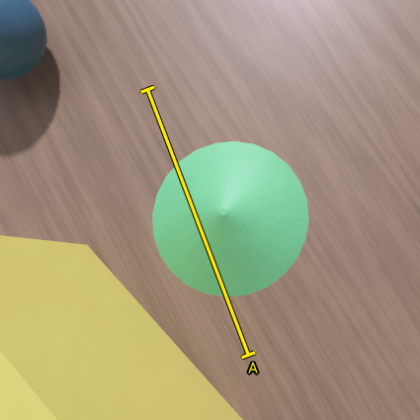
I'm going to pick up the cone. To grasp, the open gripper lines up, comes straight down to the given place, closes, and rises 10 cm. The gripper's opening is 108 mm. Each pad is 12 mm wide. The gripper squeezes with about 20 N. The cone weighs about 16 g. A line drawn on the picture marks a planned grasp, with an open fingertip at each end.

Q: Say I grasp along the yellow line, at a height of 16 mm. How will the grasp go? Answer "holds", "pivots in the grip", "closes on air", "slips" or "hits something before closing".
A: closes on air
